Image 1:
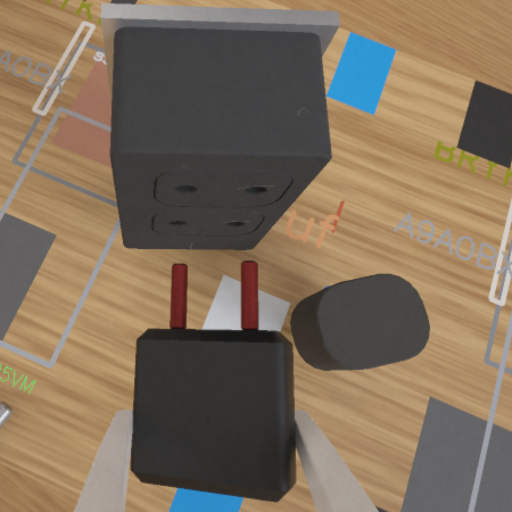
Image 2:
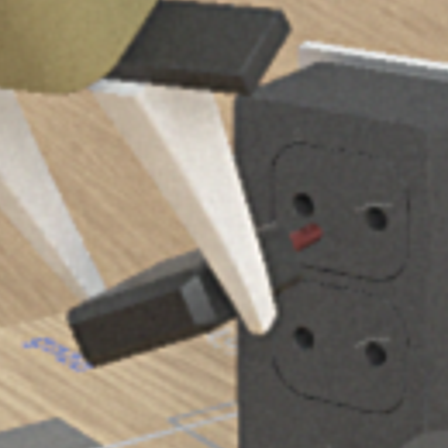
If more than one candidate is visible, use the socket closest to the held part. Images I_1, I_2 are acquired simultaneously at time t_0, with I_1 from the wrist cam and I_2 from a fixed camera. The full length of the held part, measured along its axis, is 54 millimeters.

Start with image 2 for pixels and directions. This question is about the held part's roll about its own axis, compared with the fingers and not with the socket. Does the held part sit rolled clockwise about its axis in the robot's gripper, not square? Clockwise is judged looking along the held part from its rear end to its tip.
No
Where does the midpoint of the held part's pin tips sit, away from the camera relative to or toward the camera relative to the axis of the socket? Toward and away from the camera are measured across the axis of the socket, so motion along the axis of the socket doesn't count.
Away
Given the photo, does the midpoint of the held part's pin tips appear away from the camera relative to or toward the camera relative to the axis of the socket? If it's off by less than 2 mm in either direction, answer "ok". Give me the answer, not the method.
Away
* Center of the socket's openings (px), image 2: [338, 212]
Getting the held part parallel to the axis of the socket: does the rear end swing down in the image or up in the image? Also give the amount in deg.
1 degree up
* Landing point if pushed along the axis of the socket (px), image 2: [330, 218]
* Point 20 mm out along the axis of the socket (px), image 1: [222, 263]
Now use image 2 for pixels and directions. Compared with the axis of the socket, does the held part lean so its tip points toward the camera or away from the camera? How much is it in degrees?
3 degrees toward
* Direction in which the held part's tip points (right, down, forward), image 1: [0.03, -0.97, 0.24]
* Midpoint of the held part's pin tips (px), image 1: [213, 263]
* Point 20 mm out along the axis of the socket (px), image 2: [290, 237]
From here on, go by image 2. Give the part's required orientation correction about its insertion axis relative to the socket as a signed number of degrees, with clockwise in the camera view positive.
26°
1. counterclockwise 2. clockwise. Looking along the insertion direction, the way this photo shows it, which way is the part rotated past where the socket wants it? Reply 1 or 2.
1
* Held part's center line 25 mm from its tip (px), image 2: [214, 279]
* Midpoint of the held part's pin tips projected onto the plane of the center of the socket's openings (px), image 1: [211, 192]
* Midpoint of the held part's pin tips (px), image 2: [282, 242]
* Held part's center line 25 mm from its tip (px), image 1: [212, 362]
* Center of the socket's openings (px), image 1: [220, 190]
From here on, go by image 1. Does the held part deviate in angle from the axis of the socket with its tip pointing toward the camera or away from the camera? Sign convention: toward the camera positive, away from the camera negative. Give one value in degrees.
2
